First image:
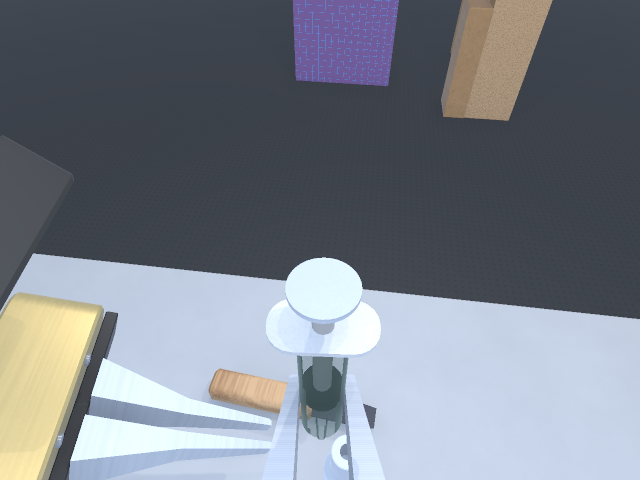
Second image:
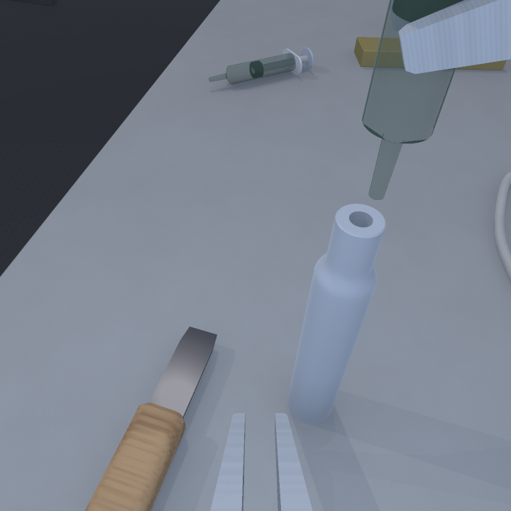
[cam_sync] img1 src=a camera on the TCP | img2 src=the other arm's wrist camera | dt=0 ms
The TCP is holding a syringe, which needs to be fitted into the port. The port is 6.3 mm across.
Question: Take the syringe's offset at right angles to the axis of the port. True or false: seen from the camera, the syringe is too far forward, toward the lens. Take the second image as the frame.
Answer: True

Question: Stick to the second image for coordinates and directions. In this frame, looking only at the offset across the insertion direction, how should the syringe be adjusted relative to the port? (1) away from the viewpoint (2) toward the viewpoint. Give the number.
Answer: 1

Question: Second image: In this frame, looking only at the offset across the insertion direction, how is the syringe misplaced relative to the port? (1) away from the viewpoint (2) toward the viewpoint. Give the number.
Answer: 2
